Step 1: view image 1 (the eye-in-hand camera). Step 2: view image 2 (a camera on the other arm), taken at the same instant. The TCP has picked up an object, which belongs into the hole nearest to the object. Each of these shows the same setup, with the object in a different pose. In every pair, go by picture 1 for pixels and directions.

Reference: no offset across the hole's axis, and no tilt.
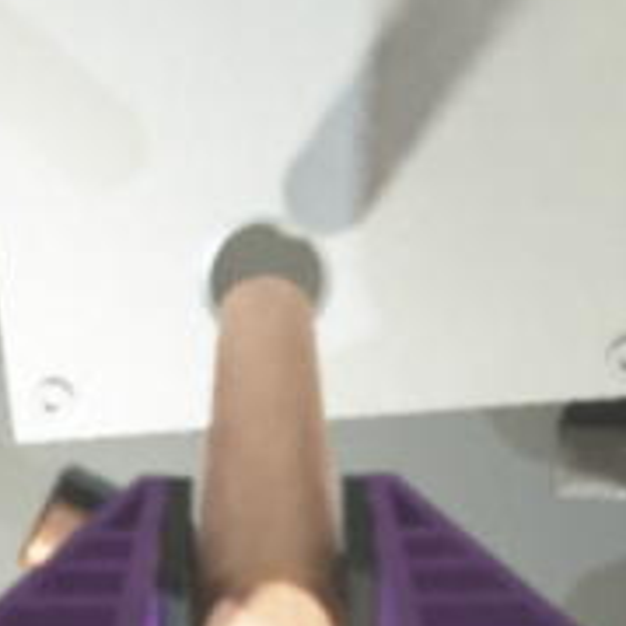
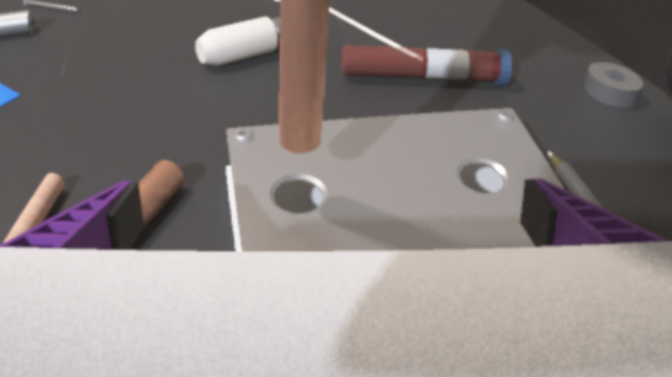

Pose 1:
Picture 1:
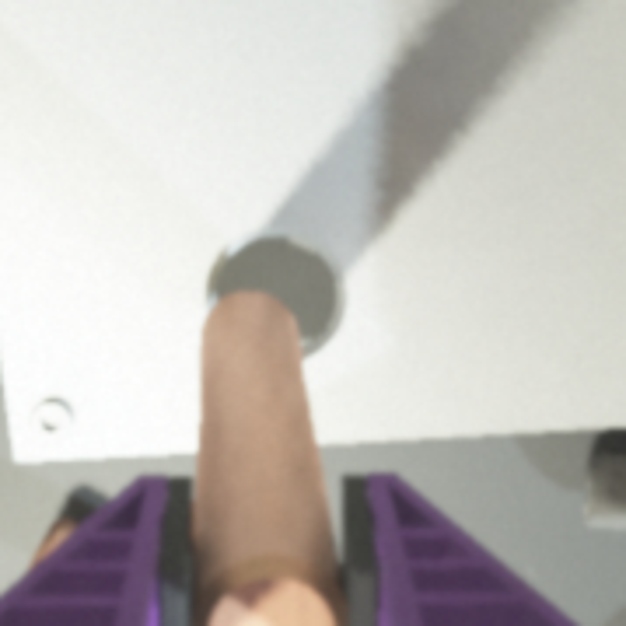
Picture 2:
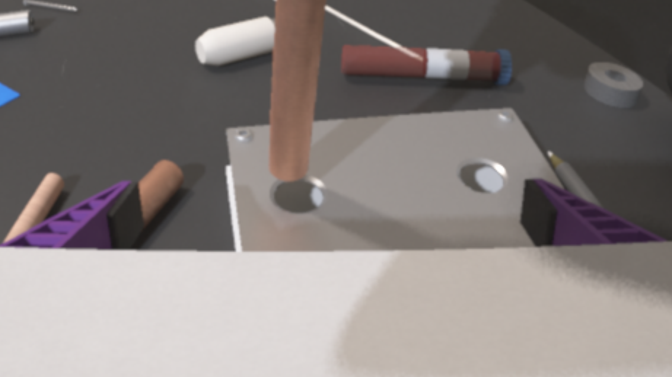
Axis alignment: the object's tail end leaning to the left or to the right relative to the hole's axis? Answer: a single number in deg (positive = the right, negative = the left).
4

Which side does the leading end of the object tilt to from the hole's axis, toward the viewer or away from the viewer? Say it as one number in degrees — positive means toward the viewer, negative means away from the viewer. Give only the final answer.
-2

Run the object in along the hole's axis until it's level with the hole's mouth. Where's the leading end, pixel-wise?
(251, 320)
